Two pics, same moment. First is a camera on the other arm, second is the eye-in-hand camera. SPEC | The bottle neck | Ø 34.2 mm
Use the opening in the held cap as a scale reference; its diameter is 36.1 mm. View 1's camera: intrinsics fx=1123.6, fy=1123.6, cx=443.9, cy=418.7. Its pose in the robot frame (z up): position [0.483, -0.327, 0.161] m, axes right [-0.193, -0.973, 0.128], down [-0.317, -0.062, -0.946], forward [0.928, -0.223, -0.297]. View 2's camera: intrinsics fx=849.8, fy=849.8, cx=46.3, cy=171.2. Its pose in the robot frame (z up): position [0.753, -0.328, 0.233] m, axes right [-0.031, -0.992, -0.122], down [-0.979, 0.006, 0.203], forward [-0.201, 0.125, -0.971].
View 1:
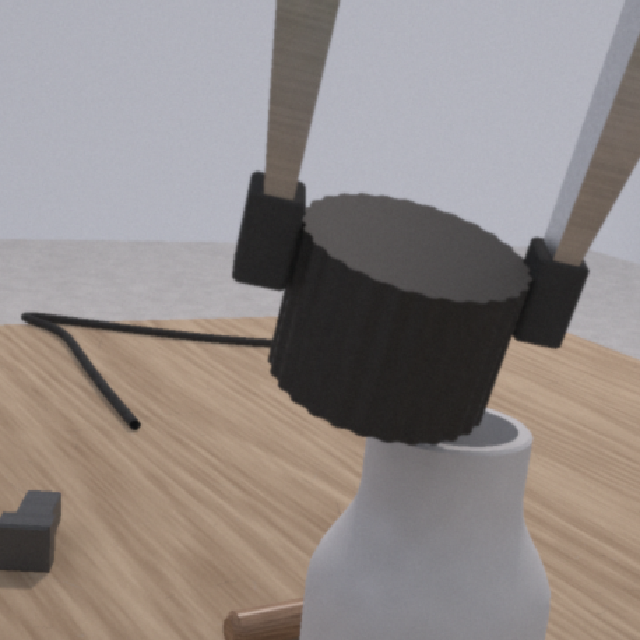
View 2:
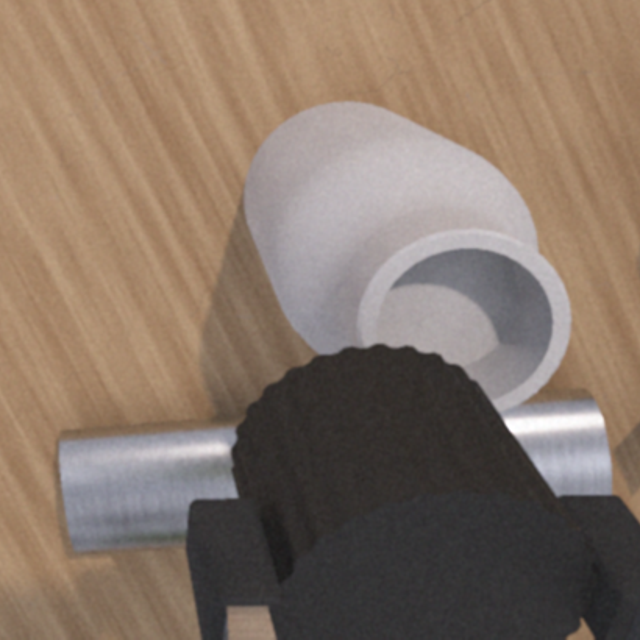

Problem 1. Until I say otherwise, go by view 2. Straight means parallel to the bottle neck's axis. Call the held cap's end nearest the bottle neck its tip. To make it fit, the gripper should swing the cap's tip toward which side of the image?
Right
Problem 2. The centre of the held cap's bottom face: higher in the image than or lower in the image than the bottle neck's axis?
lower
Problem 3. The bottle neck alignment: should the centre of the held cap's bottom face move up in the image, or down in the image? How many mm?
16.2 mm up
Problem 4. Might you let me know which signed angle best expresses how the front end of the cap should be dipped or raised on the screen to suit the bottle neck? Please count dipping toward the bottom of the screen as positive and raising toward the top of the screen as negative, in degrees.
+14°
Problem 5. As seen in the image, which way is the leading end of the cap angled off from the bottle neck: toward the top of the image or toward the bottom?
top
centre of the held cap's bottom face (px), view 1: (378, 381)
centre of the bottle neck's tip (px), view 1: (451, 423)
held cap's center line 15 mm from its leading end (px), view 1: (399, 310)
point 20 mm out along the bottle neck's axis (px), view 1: (464, 329)
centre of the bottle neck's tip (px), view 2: (463, 328)
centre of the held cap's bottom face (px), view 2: (360, 448)
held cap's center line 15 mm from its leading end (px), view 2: (394, 524)
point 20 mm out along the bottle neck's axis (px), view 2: (512, 381)
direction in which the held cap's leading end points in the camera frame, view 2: [0.00, -0.44, 0.90]
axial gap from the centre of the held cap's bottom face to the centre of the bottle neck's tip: 12.4 mm
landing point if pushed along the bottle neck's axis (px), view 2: (343, 411)
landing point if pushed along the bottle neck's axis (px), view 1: (370, 443)
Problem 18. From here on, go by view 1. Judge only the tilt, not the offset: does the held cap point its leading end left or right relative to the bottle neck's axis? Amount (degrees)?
9° left
